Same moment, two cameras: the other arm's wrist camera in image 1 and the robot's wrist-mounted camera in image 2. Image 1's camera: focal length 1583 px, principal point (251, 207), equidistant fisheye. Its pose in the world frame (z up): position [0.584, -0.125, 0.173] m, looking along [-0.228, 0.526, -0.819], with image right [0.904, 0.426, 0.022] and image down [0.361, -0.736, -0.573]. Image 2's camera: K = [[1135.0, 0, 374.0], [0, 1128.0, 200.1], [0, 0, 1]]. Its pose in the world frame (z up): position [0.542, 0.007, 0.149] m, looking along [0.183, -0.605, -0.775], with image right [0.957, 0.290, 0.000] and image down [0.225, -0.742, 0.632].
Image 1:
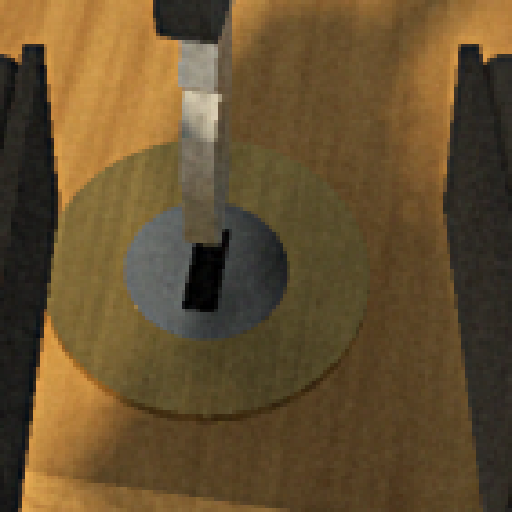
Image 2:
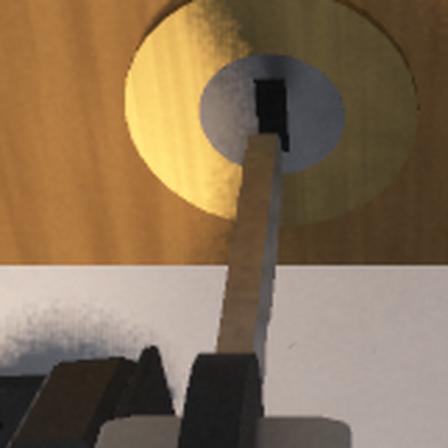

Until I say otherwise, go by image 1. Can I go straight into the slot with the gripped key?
Yes. It's lined up and straight, so guide it straight in.

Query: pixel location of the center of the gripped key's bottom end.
(206, 231)

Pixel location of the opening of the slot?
(206, 269)

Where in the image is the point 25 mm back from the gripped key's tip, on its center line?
(206, 36)

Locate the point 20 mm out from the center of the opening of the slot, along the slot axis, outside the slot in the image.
(206, 129)

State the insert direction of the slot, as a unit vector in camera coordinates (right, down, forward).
[-0.02, 0.57, 0.82]

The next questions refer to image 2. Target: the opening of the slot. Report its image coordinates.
(272, 116)

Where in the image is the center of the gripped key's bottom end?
(267, 151)

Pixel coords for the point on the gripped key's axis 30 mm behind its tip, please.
(238, 392)

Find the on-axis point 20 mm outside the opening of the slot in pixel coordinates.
(255, 250)

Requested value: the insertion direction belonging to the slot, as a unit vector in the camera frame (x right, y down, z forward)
[0.00, -0.63, 0.78]

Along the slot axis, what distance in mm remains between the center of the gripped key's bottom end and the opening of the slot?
5.9 mm

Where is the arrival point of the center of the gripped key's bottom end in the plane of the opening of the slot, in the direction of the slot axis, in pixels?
(272, 116)

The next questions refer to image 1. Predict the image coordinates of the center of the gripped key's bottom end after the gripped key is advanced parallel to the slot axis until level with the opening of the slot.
(206, 269)
